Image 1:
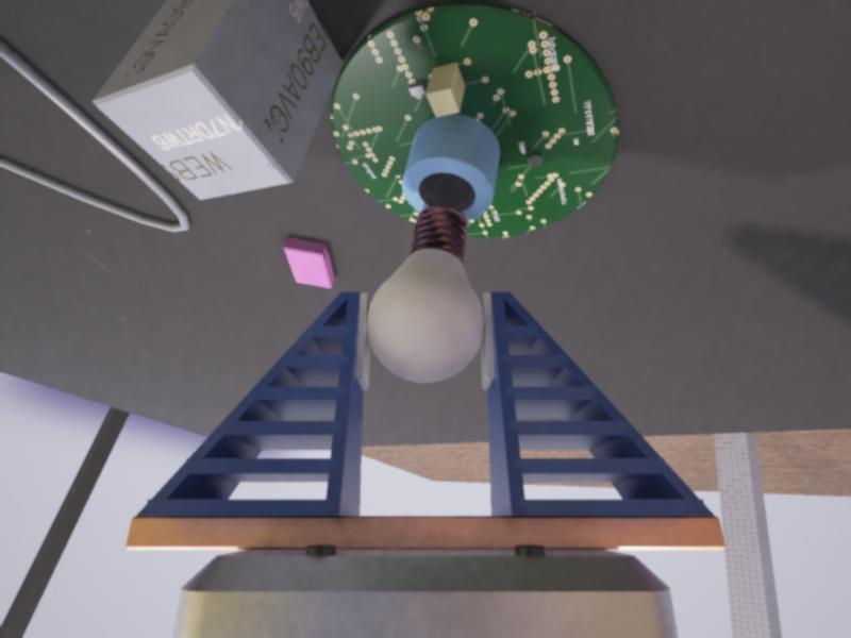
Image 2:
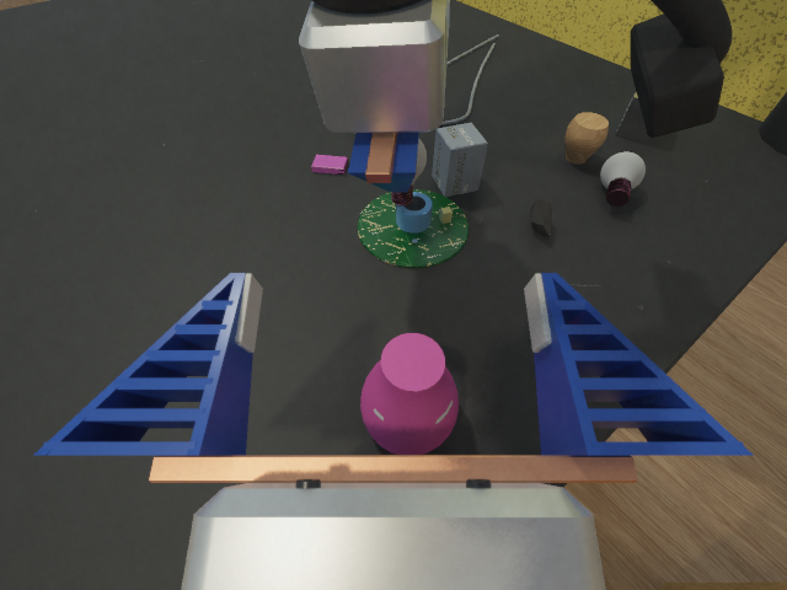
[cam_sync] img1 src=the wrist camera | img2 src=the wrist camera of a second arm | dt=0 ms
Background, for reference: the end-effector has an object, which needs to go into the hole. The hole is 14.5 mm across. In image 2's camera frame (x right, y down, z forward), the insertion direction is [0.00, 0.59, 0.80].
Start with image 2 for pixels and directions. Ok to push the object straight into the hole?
No. Swing the object's tail end 2 degrees away from the camera, pivoting on its leading end. Shift the object 7.9 mm right and 0.9 mm towards the camera. Then push it straight in.
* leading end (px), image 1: (442, 221)
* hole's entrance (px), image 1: (446, 193)
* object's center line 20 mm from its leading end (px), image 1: (431, 285)
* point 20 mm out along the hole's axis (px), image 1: (432, 259)
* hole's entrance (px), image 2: (414, 203)
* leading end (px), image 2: (401, 198)
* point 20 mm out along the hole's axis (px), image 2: (415, 176)
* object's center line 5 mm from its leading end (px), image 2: (402, 192)
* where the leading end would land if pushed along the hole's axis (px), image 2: (401, 201)
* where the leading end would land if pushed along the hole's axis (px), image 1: (443, 214)
